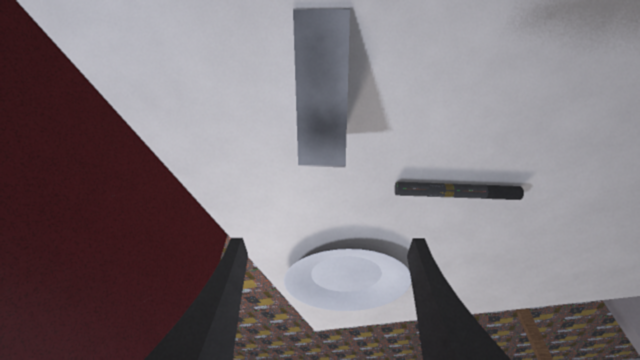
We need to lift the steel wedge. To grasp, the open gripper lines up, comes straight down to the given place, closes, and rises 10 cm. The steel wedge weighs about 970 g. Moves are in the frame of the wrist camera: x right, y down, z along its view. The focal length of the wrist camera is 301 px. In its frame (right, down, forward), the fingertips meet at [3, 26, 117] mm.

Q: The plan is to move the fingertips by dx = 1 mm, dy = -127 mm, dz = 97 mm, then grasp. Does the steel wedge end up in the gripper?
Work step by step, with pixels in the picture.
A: Open fingertips: [280, 37] and [369, 36]
Their height above the table: 22 mm
Way in: clear.
Between the pads: nothing. They close 11 mm short of it.
Answer: No

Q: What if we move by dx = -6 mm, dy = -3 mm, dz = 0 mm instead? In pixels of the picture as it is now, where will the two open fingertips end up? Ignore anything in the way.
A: [230, 237] and [394, 237]

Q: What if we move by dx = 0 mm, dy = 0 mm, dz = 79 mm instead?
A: [275, 219] and [373, 219]
